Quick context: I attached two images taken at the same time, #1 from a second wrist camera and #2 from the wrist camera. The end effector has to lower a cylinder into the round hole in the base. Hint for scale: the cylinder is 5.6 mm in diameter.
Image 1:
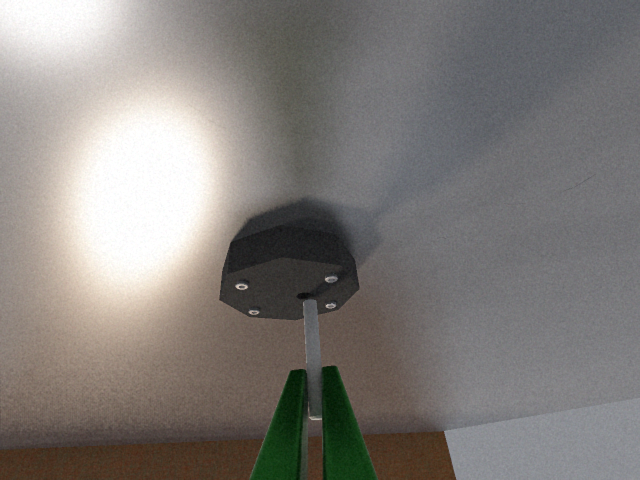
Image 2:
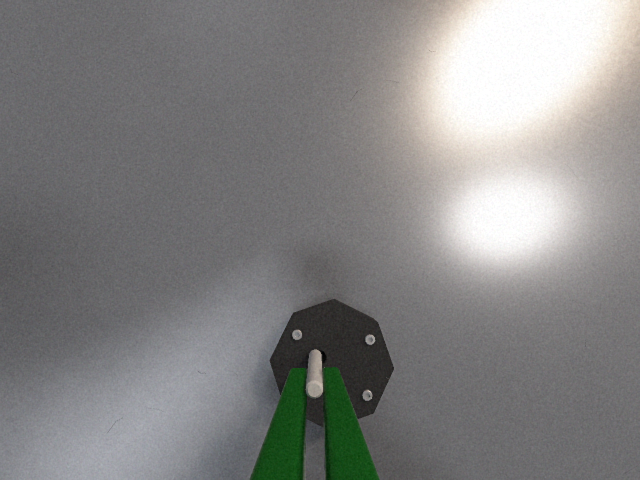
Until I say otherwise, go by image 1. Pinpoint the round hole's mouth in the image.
(304, 296)
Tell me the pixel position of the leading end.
(309, 300)
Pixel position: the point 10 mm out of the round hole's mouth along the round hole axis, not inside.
(305, 319)
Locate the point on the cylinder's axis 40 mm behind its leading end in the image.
(316, 409)
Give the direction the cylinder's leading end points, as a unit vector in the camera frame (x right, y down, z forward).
[-0.08, -0.82, 0.57]
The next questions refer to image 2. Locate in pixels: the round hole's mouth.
(319, 357)
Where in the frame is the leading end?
(315, 355)
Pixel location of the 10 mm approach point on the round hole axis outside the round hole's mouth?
(319, 363)
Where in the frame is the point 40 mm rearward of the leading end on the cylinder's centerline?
(314, 386)
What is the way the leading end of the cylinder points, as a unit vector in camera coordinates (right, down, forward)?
[-0.01, 0.09, 1.00]
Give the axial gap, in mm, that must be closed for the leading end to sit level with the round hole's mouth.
1.7 mm
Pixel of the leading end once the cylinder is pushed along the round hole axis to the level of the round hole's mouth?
(315, 354)
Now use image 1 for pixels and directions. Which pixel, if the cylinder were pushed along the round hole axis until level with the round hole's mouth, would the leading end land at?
(309, 296)
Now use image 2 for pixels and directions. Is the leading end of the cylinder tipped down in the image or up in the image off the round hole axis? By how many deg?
0°
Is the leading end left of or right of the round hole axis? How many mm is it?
Left, 2.0 mm
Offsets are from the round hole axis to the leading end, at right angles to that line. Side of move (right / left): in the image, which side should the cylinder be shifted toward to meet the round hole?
Right
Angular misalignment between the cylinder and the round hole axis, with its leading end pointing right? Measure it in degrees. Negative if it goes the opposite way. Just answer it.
0
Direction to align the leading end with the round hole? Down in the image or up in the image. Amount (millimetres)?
Down, 1.3 mm
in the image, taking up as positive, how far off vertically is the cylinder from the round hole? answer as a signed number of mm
+1.3 mm
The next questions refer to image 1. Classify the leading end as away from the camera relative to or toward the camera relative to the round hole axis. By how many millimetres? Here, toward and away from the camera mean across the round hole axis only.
Away, 1.2 mm
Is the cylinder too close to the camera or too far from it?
Too far
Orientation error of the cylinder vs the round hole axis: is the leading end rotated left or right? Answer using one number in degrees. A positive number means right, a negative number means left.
0
